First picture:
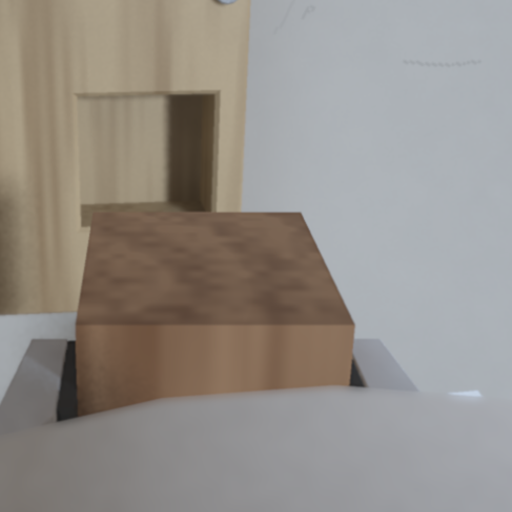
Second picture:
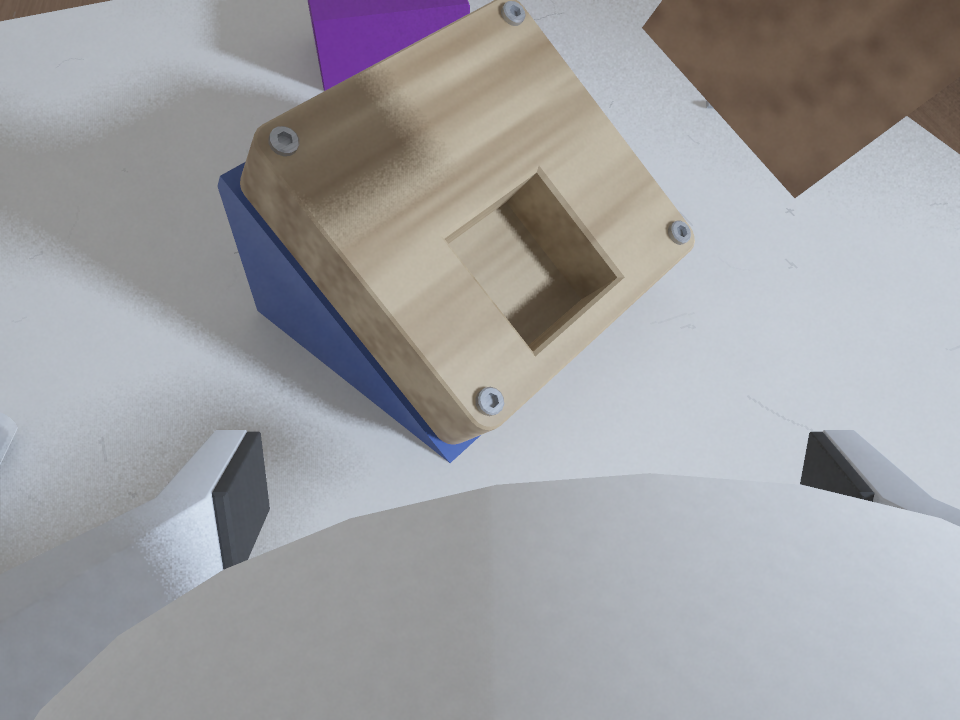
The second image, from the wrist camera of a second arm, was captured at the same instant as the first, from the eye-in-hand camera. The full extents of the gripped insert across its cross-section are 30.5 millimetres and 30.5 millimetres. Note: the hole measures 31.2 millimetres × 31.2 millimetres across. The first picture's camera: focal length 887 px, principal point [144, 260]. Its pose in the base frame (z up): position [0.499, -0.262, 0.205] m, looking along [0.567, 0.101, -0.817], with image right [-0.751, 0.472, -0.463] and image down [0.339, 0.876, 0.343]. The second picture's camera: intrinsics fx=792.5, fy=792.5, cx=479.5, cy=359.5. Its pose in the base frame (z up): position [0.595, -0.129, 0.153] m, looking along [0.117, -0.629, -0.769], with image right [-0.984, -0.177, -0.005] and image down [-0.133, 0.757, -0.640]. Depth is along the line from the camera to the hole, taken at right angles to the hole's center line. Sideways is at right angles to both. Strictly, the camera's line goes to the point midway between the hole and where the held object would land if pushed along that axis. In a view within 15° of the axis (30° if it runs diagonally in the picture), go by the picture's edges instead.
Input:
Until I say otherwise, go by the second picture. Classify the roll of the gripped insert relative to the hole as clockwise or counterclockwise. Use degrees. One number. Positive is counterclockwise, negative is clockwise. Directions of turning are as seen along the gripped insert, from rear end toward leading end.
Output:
0
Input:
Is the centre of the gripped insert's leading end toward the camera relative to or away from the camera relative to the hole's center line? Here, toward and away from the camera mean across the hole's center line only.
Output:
Toward
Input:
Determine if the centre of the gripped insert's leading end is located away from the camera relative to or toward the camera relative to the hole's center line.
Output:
Toward
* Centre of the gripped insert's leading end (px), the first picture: [194, 305]
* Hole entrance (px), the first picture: [147, 163]
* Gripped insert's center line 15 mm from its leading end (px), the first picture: [200, 352]
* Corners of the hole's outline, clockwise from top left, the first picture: [77, 97], [216, 94], [211, 223], [81, 228]
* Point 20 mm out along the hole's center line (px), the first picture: [157, 189]
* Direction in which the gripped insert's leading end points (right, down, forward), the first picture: [0.00, -0.39, 0.92]
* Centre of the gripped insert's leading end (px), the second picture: [775, 67]
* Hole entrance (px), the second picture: [536, 257]
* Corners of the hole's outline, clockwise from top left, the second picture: [445, 236], [538, 170], [619, 276], [535, 350]
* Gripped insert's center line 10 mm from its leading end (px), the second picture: [826, 17]
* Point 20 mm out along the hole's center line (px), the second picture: [583, 221]
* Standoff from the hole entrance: 74 mm
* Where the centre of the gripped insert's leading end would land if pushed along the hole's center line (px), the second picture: [532, 256]
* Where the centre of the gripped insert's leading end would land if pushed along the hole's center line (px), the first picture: [143, 166]
